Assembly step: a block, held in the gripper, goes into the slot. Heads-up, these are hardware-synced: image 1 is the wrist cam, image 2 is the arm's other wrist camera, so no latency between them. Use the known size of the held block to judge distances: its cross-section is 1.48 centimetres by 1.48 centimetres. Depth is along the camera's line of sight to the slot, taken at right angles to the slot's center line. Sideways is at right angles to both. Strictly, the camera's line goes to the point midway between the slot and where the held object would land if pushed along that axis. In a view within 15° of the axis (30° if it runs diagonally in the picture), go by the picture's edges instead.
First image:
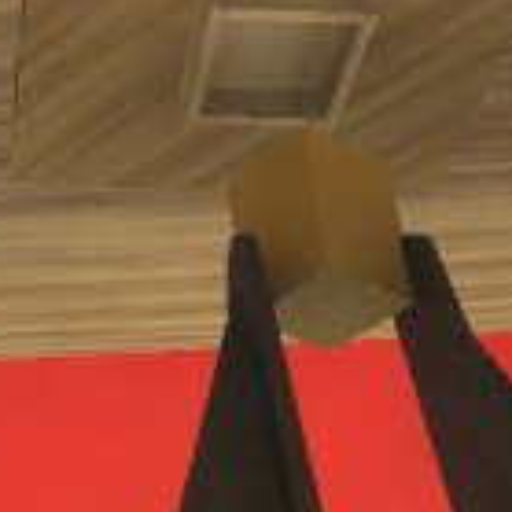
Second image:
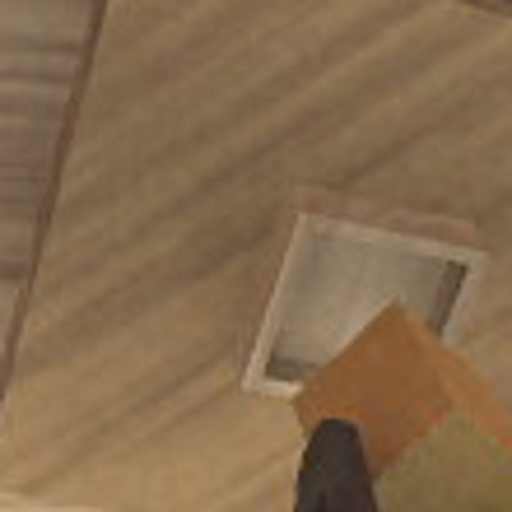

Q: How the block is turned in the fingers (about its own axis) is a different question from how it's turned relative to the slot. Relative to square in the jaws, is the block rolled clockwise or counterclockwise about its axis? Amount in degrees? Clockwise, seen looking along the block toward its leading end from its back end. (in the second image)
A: Clockwise, 32°
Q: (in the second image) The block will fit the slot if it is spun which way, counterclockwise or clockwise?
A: counterclockwise
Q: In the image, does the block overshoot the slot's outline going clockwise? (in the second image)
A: Yes.
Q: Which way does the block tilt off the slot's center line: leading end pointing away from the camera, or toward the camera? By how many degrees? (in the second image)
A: Away, 2°
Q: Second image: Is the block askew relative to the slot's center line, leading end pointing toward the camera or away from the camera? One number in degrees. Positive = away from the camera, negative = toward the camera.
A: 2
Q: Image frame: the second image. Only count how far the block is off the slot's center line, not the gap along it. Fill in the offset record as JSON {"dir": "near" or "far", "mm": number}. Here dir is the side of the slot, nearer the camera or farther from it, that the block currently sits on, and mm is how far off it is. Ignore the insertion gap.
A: {"dir": "near", "mm": 2.3}
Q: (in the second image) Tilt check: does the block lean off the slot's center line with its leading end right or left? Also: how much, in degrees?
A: Left, 2°
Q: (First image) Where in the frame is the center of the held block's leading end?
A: (305, 172)
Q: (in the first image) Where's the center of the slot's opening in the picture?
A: (276, 71)
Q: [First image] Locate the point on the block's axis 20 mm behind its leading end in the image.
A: (327, 300)
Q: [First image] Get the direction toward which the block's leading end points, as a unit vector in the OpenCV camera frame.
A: [0.01, -0.82, 0.57]
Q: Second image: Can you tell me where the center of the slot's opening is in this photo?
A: (365, 321)
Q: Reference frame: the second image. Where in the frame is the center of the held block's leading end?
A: (389, 390)
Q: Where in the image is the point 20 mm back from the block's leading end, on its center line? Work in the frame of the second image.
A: (441, 496)
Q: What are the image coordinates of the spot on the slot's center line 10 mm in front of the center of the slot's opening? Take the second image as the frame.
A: (385, 368)
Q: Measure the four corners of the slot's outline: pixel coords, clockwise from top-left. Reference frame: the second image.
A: (312, 230), (470, 264), (413, 406), (261, 377)
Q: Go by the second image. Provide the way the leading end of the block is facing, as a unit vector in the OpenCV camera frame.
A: [-0.04, -0.51, 0.86]
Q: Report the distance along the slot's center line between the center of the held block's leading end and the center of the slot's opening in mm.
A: 17.5 mm
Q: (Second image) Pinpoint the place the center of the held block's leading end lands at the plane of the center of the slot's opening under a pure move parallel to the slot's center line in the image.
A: (353, 307)
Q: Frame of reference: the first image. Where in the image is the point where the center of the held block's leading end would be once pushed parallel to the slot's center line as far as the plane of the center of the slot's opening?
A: (287, 79)
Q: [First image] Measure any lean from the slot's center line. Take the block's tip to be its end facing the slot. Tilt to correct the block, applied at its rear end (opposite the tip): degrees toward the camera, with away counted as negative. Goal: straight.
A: 3°
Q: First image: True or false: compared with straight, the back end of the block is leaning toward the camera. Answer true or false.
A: false
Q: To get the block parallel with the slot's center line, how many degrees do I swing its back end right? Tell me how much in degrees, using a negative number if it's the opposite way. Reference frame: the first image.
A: 1
